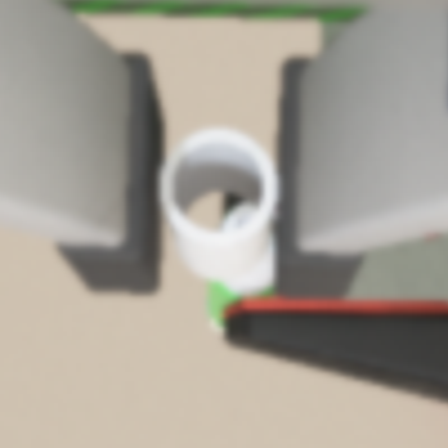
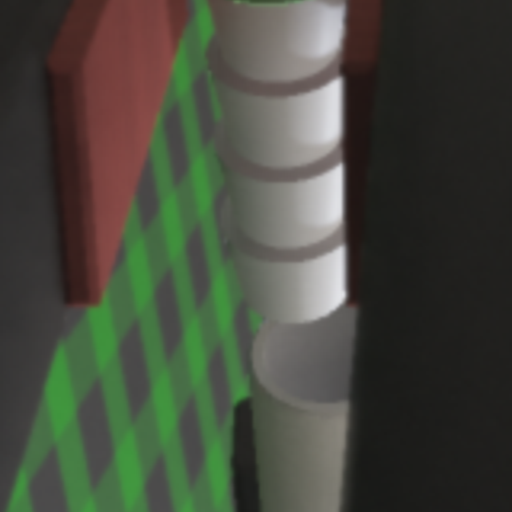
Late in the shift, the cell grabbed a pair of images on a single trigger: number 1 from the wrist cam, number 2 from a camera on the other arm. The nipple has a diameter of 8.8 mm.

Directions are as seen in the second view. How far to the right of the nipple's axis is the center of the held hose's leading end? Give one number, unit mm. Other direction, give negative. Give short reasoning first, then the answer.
Leading end at (329, 351), nipple at (295, 284)
Gap along the axis ≈ 10.1 mm
Pushed straight on, it lands at (324, 244)
Its miss has a component of 31.8 px to the right
Scale that way ≈ 15.42 px/mm
Offset = 31.8 / 15.42 = 2.1 mm
So: 2.1

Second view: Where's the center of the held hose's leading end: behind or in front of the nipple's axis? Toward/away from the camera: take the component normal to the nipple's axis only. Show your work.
Leading end at (329, 351), nipple at (295, 284)
Gap along the axis ≈ 10.1 mm
Pushed straight on, it lands at (324, 244)
Its miss has a component of 38.3 px away from the viewer
Scale that way ≈ 10.79 px/mm
Offset = 38.3 / 10.79 = 3.5 mm
So: Behind
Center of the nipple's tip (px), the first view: (252, 231)
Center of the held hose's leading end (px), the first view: (222, 231)
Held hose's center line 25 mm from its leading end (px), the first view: (218, 190)
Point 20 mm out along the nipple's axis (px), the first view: (257, 200)
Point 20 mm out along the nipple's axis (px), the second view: (307, 489)
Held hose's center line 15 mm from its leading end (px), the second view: (337, 490)
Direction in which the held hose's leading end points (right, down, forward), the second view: [0.00, -0.80, -0.61]
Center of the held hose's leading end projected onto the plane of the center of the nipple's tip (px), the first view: (222, 245)
